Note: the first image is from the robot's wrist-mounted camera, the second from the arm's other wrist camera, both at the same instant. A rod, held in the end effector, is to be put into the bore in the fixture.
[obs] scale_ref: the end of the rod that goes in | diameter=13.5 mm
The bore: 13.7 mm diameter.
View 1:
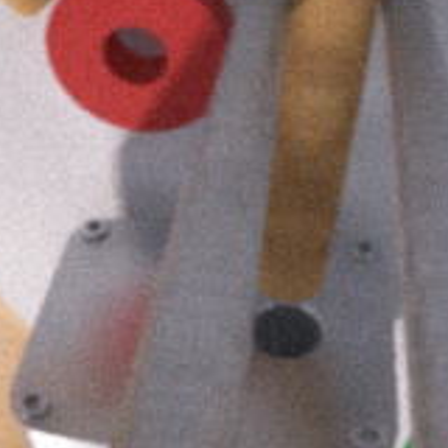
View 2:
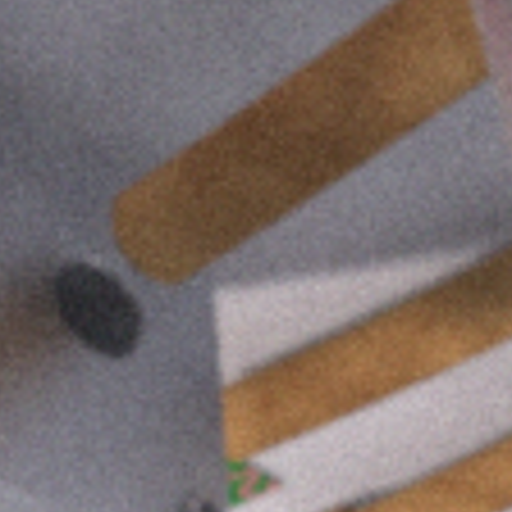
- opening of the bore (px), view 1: (285, 329)
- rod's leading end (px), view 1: (287, 284)
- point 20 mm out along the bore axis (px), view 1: (287, 259)
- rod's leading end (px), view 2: (138, 245)
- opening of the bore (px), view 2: (99, 306)
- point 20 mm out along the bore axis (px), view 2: (213, 228)
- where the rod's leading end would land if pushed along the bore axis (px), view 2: (99, 273)
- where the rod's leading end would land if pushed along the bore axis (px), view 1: (286, 308)
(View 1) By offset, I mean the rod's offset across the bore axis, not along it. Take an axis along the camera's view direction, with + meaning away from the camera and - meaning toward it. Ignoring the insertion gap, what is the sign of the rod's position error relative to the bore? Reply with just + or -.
+
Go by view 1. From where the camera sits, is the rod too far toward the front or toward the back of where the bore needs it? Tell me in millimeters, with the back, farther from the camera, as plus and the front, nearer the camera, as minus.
+5.4 mm
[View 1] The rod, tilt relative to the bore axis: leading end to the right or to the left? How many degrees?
left, 6°
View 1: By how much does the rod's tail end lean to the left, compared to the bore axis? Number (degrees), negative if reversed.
-6
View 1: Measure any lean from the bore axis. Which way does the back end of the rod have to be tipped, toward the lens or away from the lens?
Toward the lens
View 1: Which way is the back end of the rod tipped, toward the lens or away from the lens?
Away from the lens
